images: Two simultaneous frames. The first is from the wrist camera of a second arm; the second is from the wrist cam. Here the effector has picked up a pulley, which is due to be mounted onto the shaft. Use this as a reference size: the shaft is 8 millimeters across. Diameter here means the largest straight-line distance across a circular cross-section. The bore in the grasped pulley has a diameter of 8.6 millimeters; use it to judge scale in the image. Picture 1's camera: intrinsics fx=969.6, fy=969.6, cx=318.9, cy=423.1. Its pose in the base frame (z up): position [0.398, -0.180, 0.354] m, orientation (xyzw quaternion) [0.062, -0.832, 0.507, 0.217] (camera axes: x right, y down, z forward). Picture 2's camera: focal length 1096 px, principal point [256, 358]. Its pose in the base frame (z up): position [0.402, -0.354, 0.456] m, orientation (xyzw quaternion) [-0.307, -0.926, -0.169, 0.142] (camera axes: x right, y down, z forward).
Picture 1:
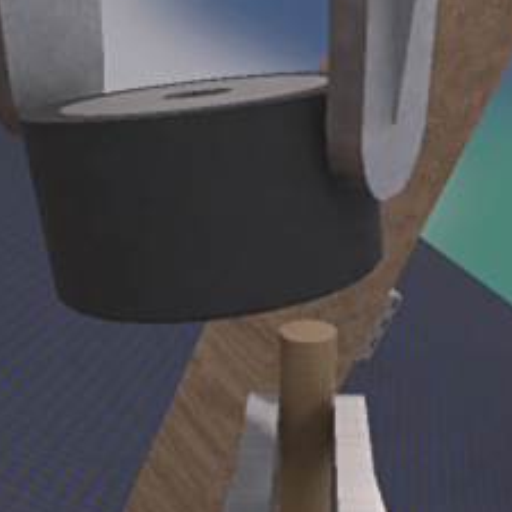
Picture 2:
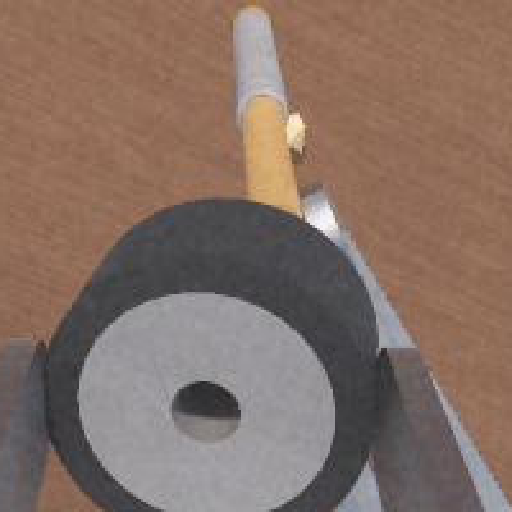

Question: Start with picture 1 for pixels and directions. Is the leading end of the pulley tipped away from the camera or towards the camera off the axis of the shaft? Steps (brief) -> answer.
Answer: If it were straight, the pulley would be seen about 70° from end-on
It's seen about 75° from end-on
Its back end leans 75 - 70 = 5° away from the camera, so its leading end points towards the camera
Answer: towards
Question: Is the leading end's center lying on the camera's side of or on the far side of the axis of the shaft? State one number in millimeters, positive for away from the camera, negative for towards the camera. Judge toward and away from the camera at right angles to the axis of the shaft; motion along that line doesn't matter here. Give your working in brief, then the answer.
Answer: Picture 1: leading end at [222, 272], shaft at [308, 330]
Picture 2: leading end at [230, 337], shaft at [276, 229]
Let g be the gap along the axis, d the offset away from picture 1's camera, and s the offset to the right in picture 1
s ≈ -11.4 mm
In picture 1 it looks 7.1 mm out along the axis: 0.92 g + 0.39 d + 0.02 s = 7.1
In picture 2 it looks 14.0 mm out along the axis: 0.35 g - 0.88 d - 0.33 s = 14.0
Solving: g = 11.0 mm, d = -7.2 mm
Answer: -7.2
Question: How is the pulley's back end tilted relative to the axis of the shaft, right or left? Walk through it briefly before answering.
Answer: Leading end at [222, 272]
20 mm back along its center line: [198, 107]
If it were straight, that would be at [218, 108]
The difference has a component of 20.8 px left
At about 8.6 px/mm, that's 20.8 / 8.6 = 2.4 mm
Its back end leans asin(2.4 / 20) = 7° that way, so its leading end points right
Answer: left
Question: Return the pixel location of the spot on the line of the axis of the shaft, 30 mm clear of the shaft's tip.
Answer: [313, 107]
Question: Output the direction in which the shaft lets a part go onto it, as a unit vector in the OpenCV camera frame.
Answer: [-0.03, 0.88, 0.48]
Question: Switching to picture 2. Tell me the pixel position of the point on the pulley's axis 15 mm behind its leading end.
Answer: [213, 387]
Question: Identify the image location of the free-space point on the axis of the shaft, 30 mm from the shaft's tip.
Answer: [287, 318]
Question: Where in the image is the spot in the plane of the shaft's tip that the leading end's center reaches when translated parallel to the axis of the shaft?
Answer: [229, 305]
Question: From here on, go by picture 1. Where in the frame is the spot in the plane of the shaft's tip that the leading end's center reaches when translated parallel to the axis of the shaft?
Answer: [223, 352]
